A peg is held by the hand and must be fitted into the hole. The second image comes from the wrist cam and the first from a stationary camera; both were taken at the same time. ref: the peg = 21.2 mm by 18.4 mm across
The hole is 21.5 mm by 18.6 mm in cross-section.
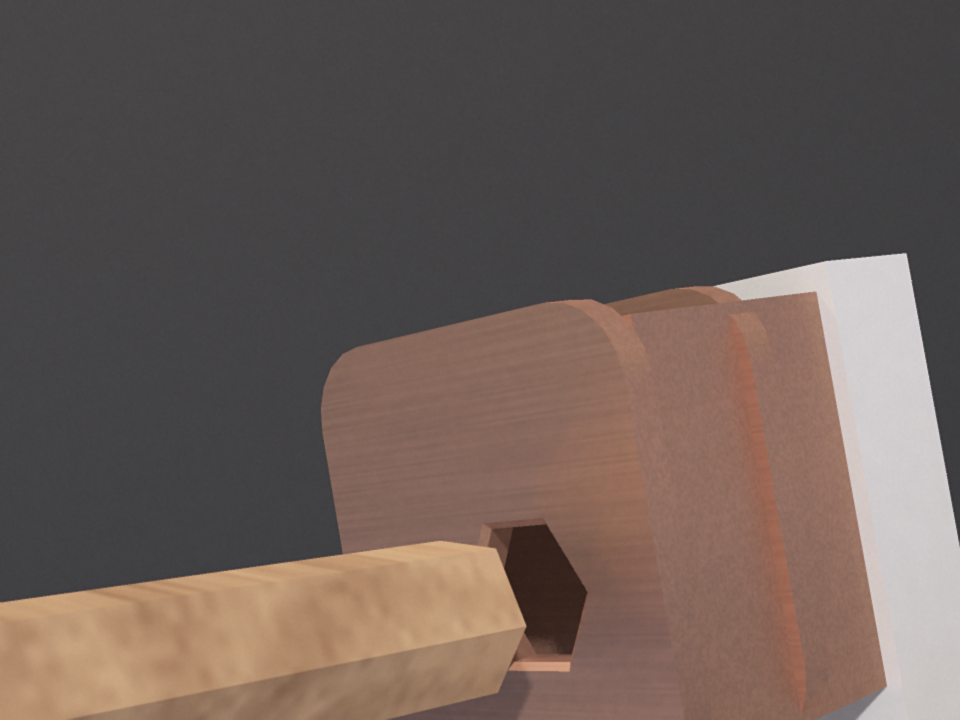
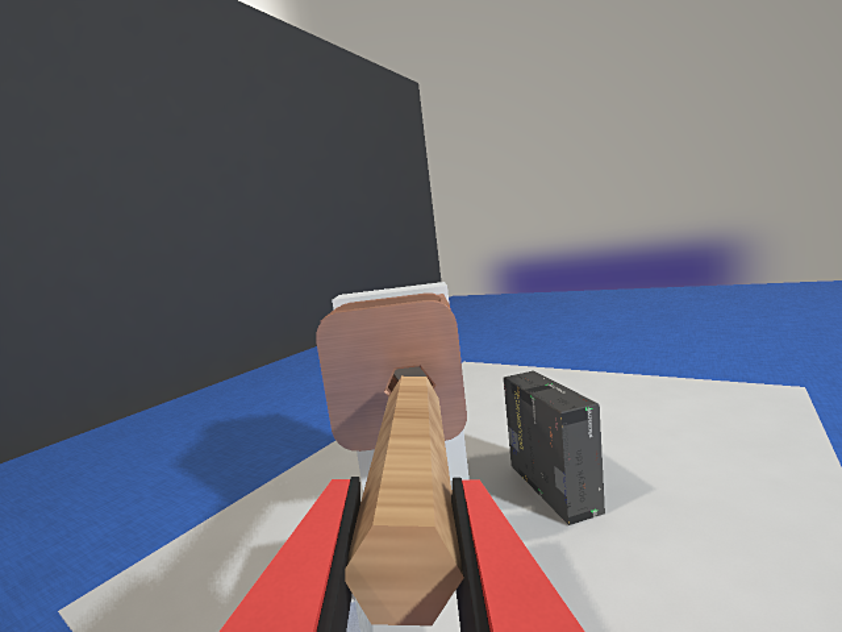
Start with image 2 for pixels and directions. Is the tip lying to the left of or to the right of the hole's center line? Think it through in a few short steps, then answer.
Tip at [413, 397], hole at [410, 388]
Gap along the axis ≈ 12.3 mm
Pushed straight in, it lands at [413, 387]
Its miss has a component of 3.8 px to the right
Scale that way ≈ 2.21 px/mm
Offset = 3.8 / 2.21 = 1.7 mm
Final answer: Right
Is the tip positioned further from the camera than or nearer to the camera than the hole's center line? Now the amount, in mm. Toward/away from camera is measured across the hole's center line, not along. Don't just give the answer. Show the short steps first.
Image 2: tip at [413, 397], hole at [410, 388]
Image 1: tip at [468, 615], hole at [524, 595]
Let g be the gap along the axis, d the offset away from image 2's camera, and s the offset to the right in image 2
s ≈ 1.7 mm
In image 2 it looks 3.9 mm out along the axis: 0.34 g + 0.94 d - 0.01 s = 3.9
In image 1 it looks 7.7 mm out along the axis: 0.73 g + 0.22 d - 0.65 s = 7.7
Solving: g = 12.1 mm, d = -0.2 mm
Final answer: 0.2 mm nearer
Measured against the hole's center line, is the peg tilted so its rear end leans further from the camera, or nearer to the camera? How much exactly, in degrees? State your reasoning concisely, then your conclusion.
If it were straight, the peg would be seen about 21° from end-on
It's seen about 17° from end-on
Its rear end leans 21 - 17 = 4° nearer to the camera, so its tip points further from the camera
Final answer: 4° nearer
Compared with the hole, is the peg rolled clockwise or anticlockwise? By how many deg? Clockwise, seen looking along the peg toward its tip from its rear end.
8° clockwise
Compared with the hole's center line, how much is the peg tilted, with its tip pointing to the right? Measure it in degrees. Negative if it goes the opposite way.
1
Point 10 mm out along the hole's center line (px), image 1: [472, 611]
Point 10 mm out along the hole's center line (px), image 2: [409, 396]
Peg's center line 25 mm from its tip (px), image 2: [412, 417]
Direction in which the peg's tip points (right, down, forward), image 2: [0.00, -0.10, 1.00]
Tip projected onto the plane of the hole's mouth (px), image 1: [534, 595]
